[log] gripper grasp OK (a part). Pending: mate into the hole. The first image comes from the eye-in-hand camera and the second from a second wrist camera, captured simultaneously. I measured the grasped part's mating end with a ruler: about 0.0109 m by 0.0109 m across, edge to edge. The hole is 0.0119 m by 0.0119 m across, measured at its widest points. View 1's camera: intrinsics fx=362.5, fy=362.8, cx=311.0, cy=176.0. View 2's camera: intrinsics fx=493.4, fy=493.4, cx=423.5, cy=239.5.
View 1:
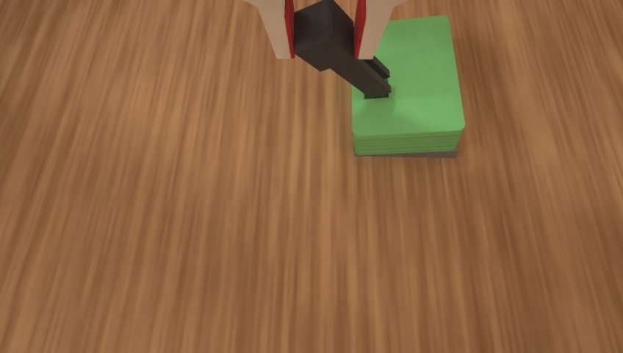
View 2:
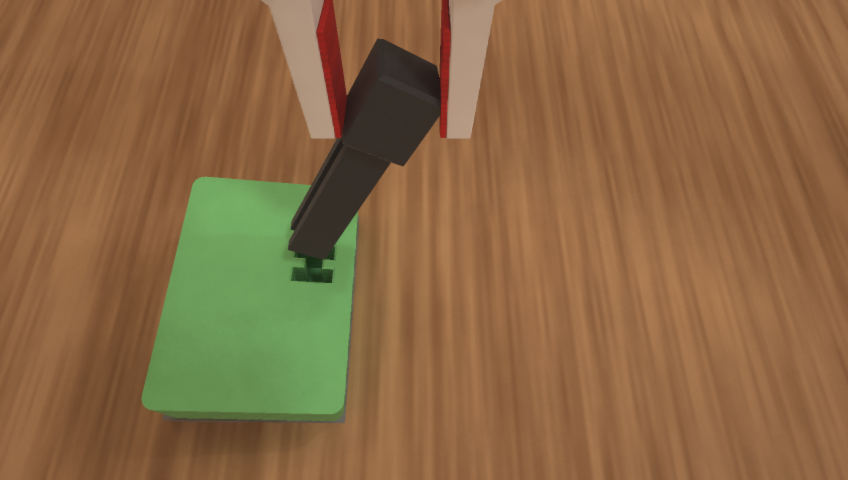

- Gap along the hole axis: 6.9 mm
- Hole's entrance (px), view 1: [376, 87]
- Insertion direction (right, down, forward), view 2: [-0.15, 0.42, 0.90]
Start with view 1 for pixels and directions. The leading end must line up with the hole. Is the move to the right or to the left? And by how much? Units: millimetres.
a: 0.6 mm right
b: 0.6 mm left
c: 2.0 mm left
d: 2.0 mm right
c
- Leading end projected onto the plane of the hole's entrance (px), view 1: [380, 93]
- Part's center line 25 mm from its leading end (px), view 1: [358, 65]
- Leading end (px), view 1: [380, 84]
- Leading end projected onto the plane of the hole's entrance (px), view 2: [308, 251]
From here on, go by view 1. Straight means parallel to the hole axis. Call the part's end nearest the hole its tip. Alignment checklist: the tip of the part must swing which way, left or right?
left
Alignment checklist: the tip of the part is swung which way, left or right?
right
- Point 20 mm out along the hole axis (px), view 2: [309, 234]
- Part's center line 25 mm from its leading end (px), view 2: [340, 186]
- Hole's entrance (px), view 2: [313, 262]
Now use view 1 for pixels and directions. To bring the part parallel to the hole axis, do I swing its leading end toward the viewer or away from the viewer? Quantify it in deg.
16 deg toward
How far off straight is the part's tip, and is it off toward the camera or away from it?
16°, away from the camera
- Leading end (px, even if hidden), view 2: [307, 241]
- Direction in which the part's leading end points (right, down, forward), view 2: [-0.50, 0.57, 0.65]
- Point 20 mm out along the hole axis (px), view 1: [375, 60]
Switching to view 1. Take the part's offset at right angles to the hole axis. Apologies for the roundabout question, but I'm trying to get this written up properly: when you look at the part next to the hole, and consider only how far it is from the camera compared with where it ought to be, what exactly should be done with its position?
Move it farther from the camera
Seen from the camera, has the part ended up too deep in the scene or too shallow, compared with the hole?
Too shallow
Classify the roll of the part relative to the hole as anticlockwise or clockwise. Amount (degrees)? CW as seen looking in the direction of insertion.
1 deg clockwise
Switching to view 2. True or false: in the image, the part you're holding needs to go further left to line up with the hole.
False
